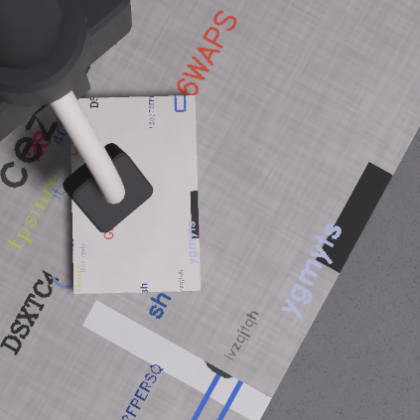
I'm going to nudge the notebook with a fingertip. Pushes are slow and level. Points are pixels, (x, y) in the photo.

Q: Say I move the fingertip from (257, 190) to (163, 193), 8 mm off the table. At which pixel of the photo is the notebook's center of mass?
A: (135, 194)

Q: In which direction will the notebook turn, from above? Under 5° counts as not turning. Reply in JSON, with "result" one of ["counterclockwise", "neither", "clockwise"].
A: {"result": "neither"}
